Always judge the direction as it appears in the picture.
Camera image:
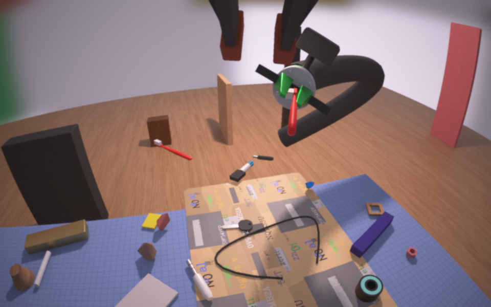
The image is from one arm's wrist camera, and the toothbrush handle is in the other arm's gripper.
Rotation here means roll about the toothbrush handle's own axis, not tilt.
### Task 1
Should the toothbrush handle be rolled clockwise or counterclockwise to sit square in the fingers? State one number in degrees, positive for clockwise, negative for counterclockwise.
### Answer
23.8
